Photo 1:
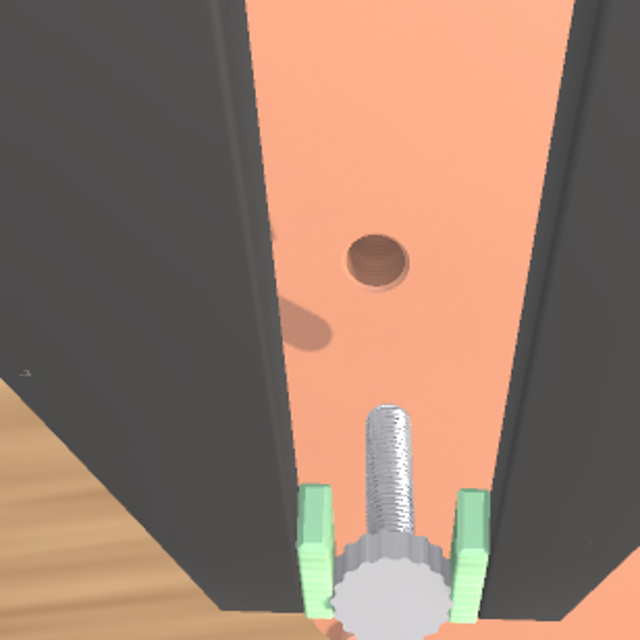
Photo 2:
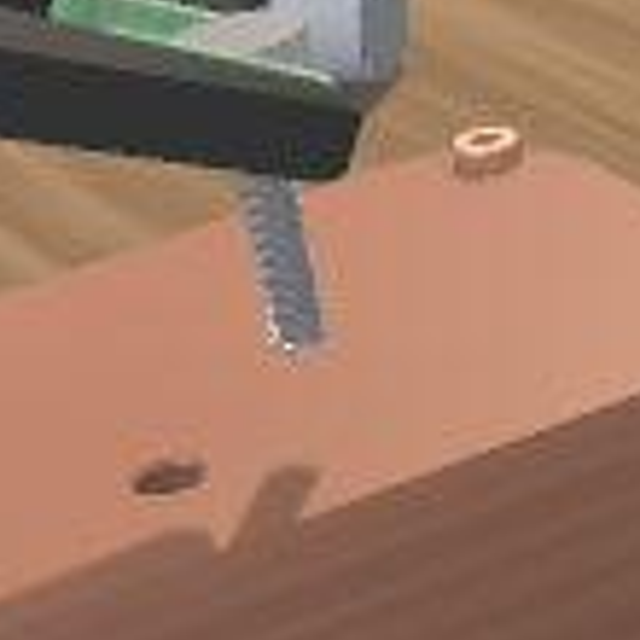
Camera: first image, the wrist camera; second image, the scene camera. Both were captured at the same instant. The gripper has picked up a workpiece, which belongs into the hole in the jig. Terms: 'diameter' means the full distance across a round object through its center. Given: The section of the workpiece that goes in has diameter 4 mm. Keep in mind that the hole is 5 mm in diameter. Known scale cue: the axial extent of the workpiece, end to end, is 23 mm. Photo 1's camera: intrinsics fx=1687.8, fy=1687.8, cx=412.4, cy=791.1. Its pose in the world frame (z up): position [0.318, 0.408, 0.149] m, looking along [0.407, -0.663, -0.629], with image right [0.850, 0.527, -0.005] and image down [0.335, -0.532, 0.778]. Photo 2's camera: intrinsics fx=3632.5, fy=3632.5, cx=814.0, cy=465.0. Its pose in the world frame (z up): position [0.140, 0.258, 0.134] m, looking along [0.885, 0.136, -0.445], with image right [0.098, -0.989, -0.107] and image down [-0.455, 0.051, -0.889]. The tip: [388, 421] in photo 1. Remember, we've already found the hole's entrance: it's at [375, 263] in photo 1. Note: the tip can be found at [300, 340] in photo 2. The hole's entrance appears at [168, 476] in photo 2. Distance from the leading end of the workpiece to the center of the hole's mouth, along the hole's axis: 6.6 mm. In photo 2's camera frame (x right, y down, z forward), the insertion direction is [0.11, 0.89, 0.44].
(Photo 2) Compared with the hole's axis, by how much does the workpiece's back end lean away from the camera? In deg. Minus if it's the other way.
+1

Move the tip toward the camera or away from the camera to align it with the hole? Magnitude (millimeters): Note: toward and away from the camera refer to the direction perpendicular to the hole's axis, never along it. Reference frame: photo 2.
3.6 mm toward

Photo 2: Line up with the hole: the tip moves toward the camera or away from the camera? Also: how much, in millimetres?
3.6 mm toward
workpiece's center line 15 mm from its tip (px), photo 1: [390, 537]
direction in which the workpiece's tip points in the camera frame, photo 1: [-0.02, -0.77, 0.64]
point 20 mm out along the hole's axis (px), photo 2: [112, 209]
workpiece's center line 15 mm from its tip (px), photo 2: [257, 139]
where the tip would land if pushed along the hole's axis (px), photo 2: [316, 425]
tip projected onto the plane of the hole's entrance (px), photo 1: [389, 373]
